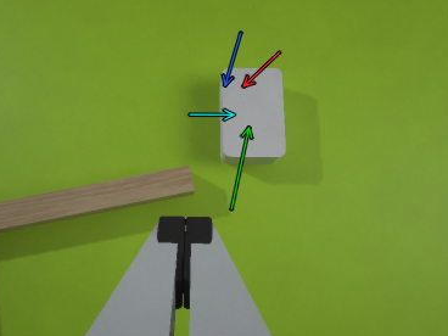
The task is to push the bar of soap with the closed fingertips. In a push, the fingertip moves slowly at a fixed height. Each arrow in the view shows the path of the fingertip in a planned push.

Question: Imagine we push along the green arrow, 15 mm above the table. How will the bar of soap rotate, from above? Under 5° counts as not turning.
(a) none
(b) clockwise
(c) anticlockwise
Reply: a
